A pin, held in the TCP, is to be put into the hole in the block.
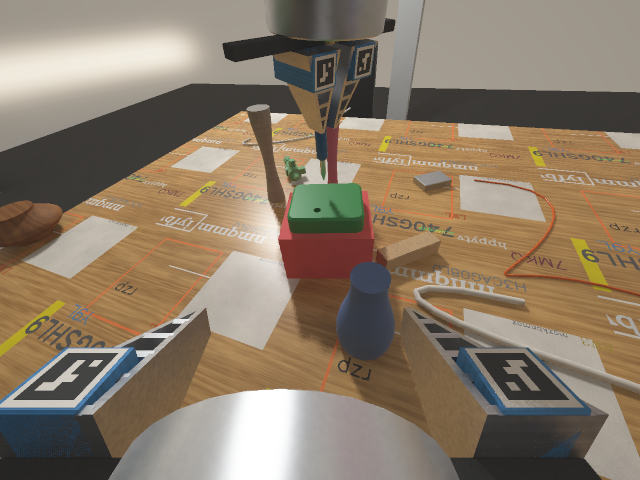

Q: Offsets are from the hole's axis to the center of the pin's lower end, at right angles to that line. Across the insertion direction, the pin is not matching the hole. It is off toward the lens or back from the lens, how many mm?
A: Back from the lens, 25.7 mm.

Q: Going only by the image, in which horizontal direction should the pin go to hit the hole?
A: Leftward

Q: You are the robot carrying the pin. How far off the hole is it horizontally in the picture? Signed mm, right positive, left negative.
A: +6.9 mm
